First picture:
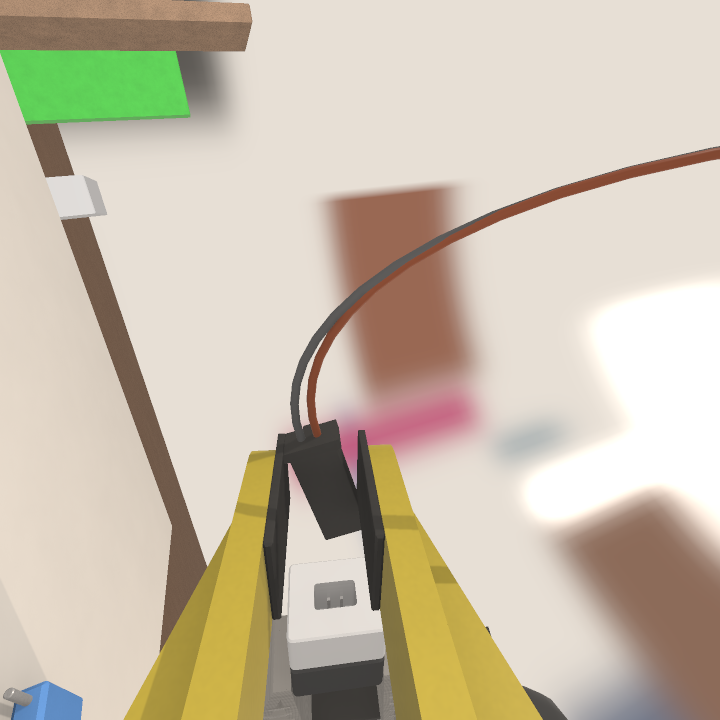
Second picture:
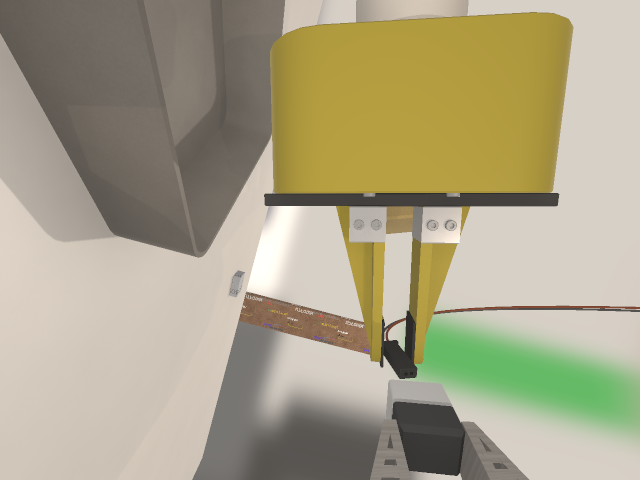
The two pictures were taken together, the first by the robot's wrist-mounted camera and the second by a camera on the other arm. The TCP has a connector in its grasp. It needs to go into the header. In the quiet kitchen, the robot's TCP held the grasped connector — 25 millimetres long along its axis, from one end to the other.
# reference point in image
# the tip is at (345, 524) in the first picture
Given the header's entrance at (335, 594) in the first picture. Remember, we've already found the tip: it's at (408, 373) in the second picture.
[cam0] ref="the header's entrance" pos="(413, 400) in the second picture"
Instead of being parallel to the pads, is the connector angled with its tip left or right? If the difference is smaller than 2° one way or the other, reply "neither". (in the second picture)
right
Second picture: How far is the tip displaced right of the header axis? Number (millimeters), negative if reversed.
1.6
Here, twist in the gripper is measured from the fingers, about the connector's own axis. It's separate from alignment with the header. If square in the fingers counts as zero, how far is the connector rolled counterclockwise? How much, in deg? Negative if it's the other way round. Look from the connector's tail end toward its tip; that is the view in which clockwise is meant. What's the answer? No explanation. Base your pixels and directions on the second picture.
2
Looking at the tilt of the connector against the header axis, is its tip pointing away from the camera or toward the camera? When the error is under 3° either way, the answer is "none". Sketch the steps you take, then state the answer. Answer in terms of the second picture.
Tip at (408, 373)
20 mm back along its center line: (391, 350)
If it were straight, that would be at (400, 350)
The difference has a component of 3.5 px toward the camera
At about 1.69 px/mm, that's 3.5 / 1.69 = 2.1 mm
Its tail end leans asin(2.1 / 20) = 6° that way, so its tip points away from the camera
=> away
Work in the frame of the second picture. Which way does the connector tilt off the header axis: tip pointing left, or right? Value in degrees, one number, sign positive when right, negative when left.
14
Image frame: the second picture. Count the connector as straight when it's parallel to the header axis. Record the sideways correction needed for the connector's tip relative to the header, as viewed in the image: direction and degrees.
Left, 14°
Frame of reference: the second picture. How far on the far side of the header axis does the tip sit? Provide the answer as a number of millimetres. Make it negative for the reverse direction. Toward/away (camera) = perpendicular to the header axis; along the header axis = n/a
2.7
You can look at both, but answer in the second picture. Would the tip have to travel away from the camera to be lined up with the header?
no
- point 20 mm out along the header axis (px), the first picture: (334, 534)
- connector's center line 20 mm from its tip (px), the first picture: (317, 455)
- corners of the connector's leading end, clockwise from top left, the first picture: (323, 519), (363, 508), (367, 529), (325, 541)
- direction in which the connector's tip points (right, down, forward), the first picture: [0.24, 0.84, 0.48]
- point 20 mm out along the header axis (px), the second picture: (403, 369)
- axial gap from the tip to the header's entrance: 20.3 mm
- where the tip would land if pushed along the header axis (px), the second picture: (419, 405)
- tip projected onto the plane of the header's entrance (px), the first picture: (344, 584)
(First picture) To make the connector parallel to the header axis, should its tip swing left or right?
left
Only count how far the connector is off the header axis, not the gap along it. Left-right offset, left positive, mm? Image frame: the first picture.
-2.3 mm
